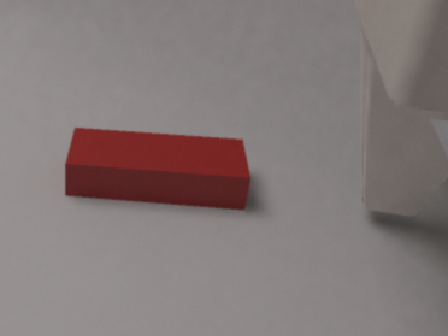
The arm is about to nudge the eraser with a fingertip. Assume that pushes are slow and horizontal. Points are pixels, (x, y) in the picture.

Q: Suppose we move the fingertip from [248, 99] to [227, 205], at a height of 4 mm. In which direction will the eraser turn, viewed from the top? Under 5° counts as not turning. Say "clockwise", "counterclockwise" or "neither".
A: clockwise
